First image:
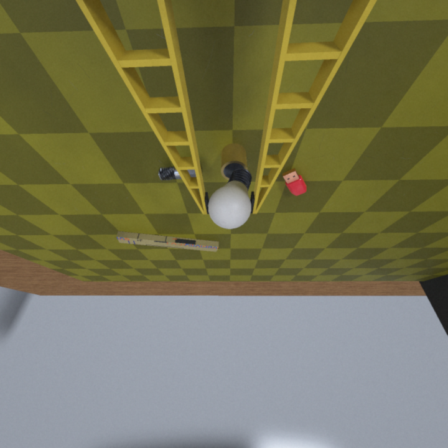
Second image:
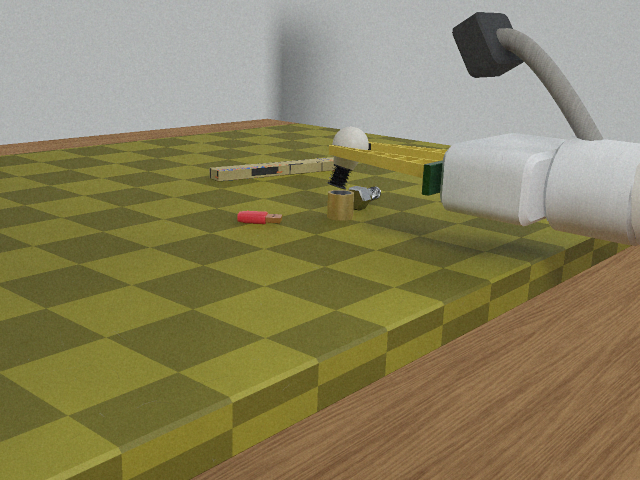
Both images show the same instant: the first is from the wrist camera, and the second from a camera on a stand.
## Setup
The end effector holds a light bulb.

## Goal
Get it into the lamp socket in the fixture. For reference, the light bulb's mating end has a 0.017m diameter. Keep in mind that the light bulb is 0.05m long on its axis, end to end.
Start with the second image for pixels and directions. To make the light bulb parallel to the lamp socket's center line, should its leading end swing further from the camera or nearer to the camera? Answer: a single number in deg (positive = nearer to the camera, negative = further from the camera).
-8

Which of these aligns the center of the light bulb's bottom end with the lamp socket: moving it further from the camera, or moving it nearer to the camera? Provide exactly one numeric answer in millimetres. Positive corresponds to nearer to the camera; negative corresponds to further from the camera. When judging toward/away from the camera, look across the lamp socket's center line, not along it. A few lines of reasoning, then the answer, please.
The second image: leading end at x=336, y=186, lamp socket at x=341, y=192
The first image: leading end at x=241, y=176, lamp socket at x=234, y=171
Let g be the gap along the axis, d the offset away from the second image's camera, and s the offset to the right in the second image
s ≈ -3.9 mm
In the second image it looks 4.7 mm out along the axis: 0.98 g + 0.21 d = 4.7
In the first image it looks 6.1 mm across the axis (right is positive): -0.81 d - 0.59 s = 6.1
Solving: g = 5.8 mm, d = -4.7 mm
Final answer: -4.7

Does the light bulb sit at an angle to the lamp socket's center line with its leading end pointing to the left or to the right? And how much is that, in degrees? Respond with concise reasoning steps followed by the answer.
Leading end at x=336, y=186
50 mm back along its center line: x=356, y=127
If it were straight, that would be at x=339, y=125
The difference has a component of 17.5 px to the right
At about 1.25 px/mm, that's 17.5 / 1.25 = 14.0 mm
Its back end leans asin(14.0 / 50) = 16° that way, so its leading end points to the left
Final answer: 16° left

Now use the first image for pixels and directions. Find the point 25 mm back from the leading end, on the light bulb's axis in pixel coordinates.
x=233, y=197

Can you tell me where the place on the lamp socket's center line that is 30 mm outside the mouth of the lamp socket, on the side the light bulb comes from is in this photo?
x=235, y=200

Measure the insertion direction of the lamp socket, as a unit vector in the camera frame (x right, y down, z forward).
[0.01, -0.86, 0.52]

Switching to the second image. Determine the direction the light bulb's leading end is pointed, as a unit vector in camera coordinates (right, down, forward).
[-0.32, 0.94, 0.13]

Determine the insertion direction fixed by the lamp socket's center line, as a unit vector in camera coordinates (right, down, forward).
[-0.03, 0.96, 0.27]

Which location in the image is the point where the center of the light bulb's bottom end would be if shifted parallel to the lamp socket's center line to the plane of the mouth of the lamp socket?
x=336, y=193

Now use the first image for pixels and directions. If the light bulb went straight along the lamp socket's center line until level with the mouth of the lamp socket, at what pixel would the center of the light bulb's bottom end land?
x=241, y=171

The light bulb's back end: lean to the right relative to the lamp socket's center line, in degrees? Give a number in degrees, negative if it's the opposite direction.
-16

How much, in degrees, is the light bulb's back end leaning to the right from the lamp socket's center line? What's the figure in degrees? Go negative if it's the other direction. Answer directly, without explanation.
-16

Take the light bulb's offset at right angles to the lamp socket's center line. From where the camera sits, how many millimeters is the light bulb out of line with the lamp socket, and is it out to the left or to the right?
6.1 mm, to the right

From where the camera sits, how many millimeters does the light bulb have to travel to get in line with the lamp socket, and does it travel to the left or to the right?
6.1 mm, to the left
